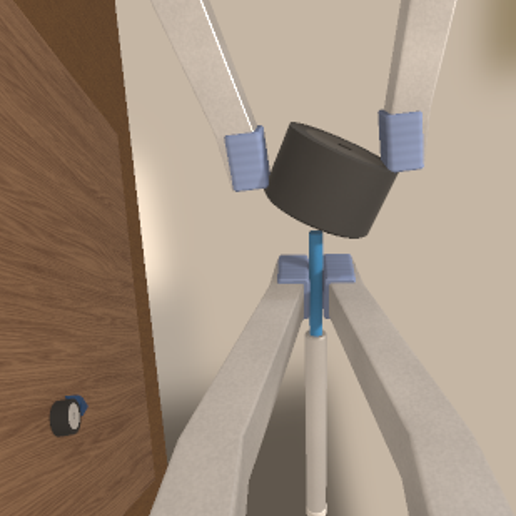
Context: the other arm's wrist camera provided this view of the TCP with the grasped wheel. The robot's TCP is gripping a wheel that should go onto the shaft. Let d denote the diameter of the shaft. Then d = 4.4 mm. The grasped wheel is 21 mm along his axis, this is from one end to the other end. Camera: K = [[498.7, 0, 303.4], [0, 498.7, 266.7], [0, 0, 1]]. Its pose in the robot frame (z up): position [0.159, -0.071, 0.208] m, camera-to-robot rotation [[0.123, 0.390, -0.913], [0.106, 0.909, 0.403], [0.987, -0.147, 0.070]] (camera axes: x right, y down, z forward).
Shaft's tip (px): (315, 232)
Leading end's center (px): (315, 211)
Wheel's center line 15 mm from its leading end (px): (336, 165)
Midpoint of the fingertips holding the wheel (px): (326, 174)
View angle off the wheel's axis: 75°
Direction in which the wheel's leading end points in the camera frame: [-0.39, 0.85, 0.37]
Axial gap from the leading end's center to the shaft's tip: 6.9 mm
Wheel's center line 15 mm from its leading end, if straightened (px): (315, 161)
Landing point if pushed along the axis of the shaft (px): (315, 233)
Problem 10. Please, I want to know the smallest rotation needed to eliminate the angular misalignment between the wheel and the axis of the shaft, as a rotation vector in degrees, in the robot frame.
[23, 0, -3]
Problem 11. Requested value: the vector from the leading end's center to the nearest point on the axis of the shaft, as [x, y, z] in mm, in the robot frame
[-1.1, 0.0, 0.1]
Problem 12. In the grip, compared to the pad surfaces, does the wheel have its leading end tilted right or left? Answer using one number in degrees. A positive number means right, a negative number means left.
-30
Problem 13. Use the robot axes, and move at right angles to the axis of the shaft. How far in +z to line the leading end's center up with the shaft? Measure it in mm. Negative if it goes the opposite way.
+0.1
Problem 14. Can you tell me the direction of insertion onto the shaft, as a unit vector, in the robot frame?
[0.00, 1.00, -0.10]
